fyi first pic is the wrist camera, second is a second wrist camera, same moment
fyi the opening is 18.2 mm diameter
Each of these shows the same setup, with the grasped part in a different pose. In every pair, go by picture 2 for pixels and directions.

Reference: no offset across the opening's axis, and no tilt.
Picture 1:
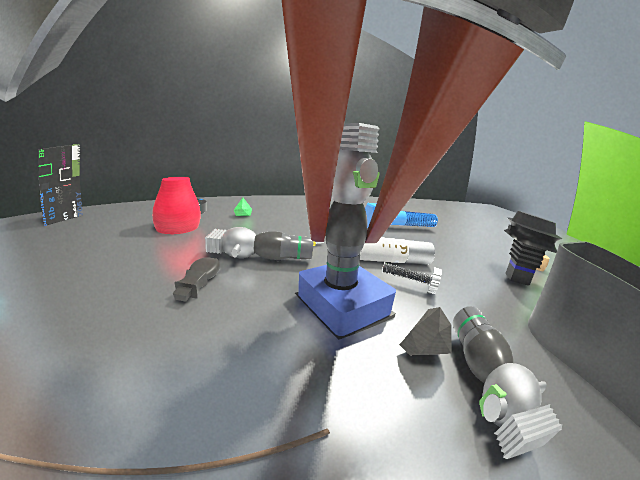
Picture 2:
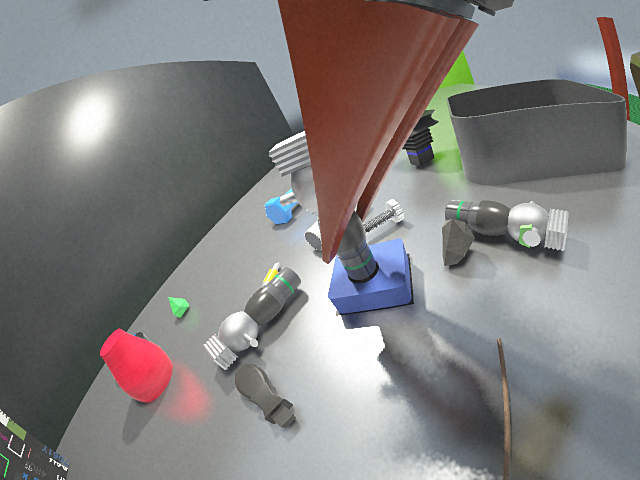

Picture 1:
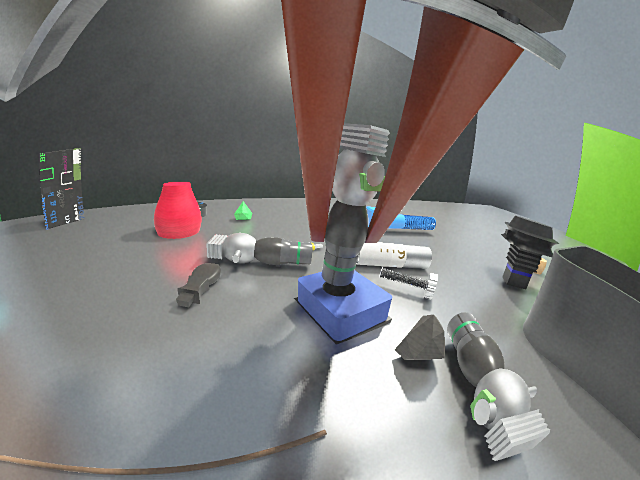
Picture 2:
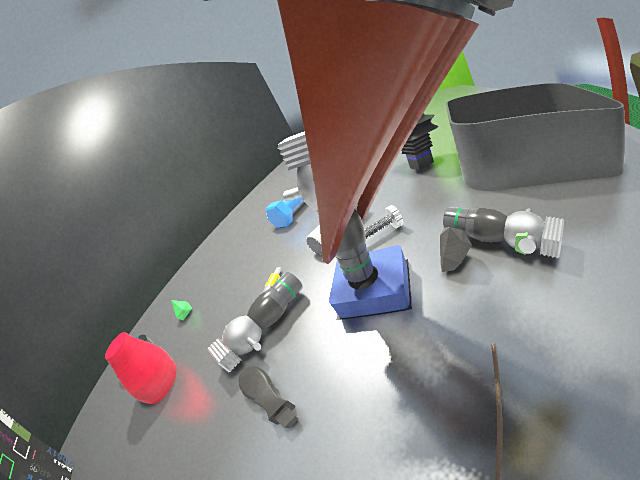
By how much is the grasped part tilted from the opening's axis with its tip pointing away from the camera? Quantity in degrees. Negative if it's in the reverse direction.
-2

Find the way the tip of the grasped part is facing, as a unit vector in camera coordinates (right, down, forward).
[0.36, 0.79, 0.50]

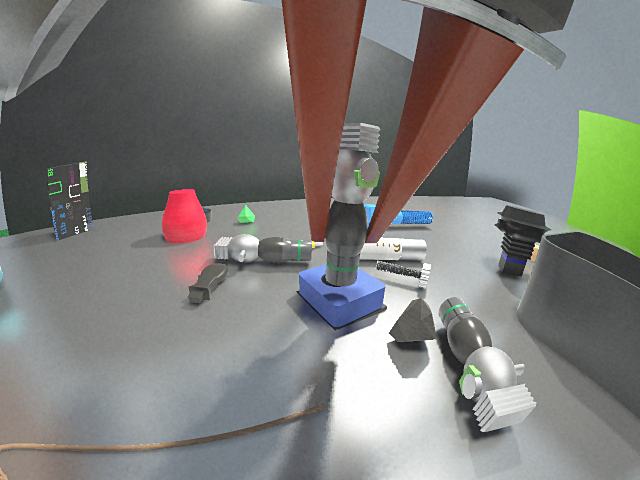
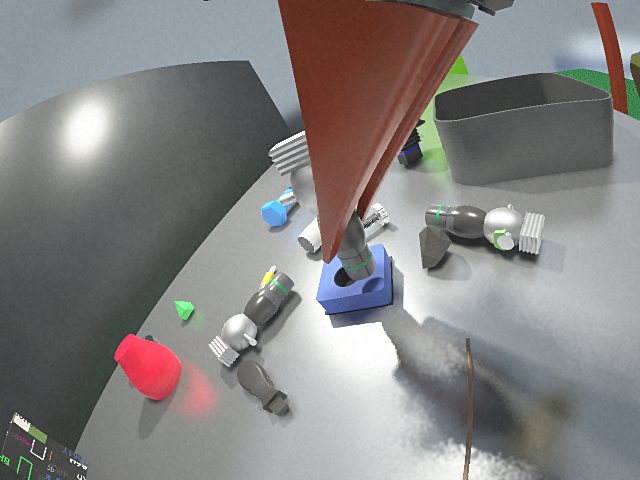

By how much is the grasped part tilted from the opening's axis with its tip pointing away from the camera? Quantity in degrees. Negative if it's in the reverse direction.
-3

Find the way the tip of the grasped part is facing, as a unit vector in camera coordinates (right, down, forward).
[0.44, 0.75, 0.50]

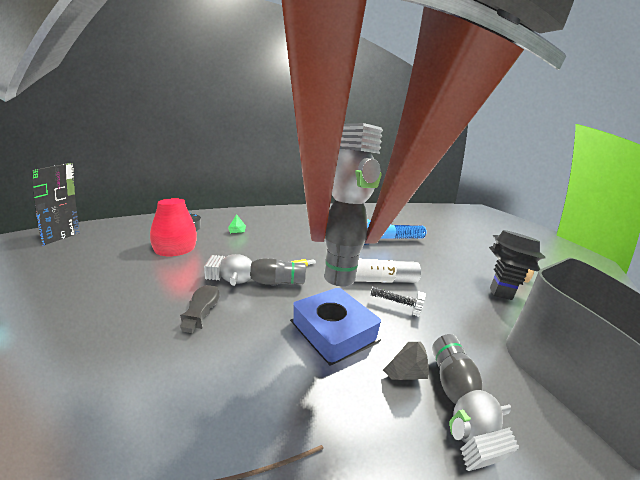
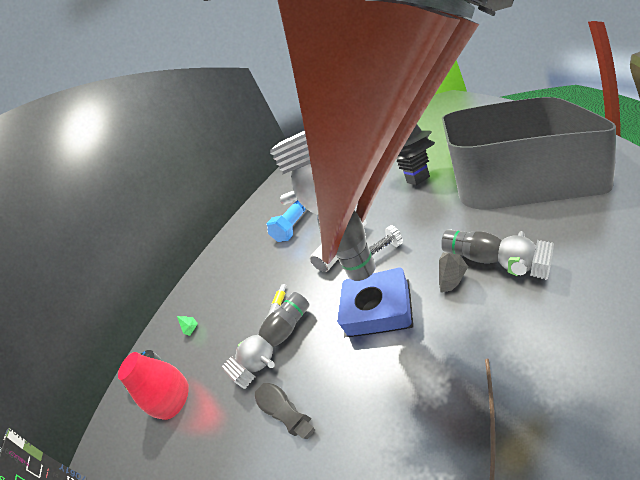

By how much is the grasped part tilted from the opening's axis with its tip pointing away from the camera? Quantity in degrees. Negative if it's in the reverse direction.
-3

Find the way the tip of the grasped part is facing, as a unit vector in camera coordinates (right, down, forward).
[0.43, 0.76, 0.48]

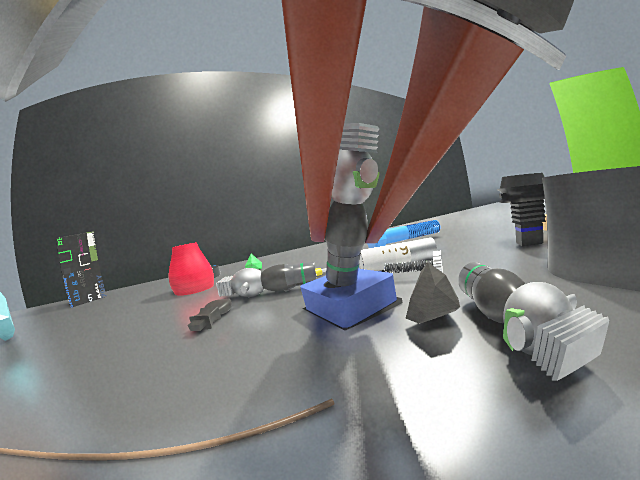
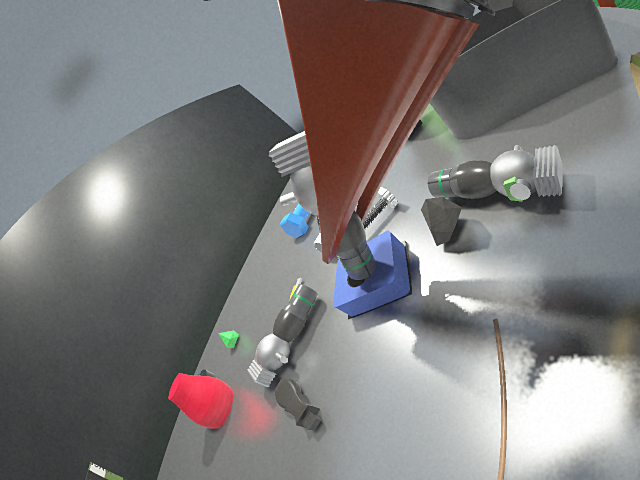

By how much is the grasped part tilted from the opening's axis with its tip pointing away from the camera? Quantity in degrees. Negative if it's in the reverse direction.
9

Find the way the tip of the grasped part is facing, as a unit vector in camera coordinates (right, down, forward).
[0.44, 0.73, 0.52]

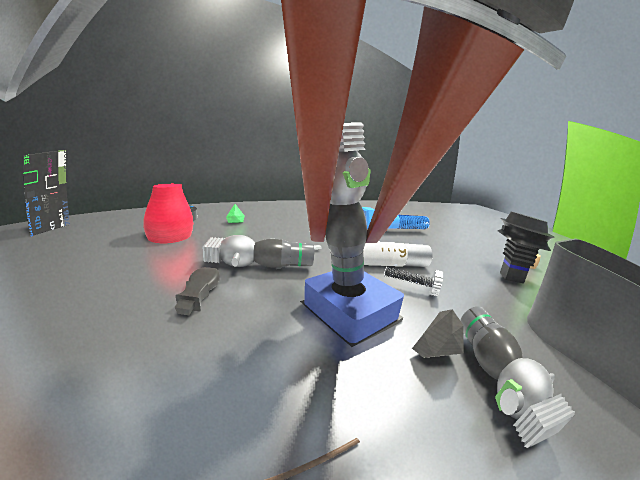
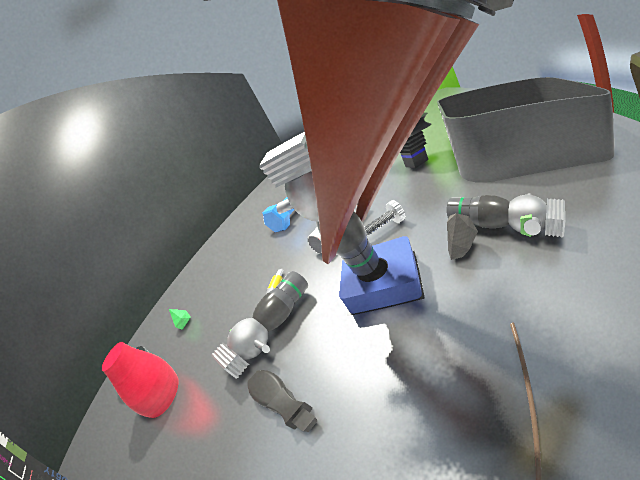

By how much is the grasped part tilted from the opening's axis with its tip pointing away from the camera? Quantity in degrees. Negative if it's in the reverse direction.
7

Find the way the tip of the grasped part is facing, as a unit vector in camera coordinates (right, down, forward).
[0.51, 0.63, 0.58]
